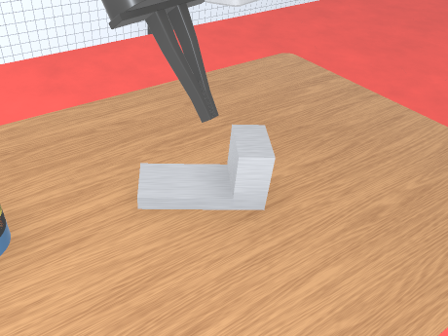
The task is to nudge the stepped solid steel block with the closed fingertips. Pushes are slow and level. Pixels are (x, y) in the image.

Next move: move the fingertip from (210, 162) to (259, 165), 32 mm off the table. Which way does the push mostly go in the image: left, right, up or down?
right

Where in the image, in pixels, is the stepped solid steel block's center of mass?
(222, 174)

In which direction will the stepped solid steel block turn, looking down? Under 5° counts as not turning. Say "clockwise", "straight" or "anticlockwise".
straight
